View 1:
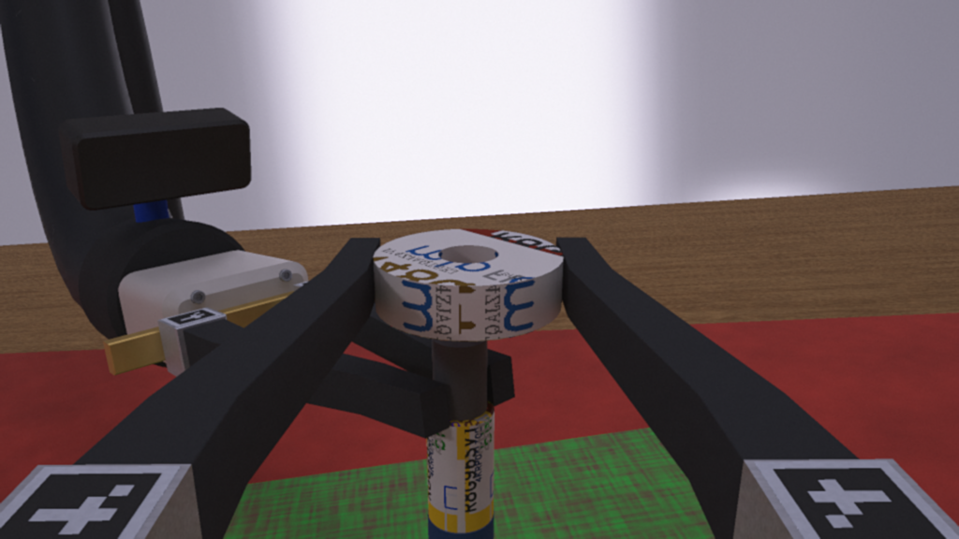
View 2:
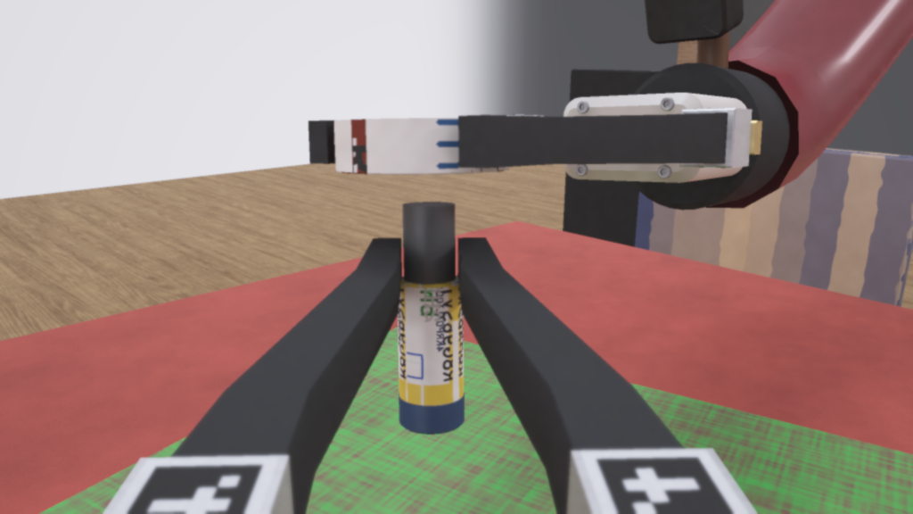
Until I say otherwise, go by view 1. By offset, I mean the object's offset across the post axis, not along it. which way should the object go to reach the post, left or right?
left
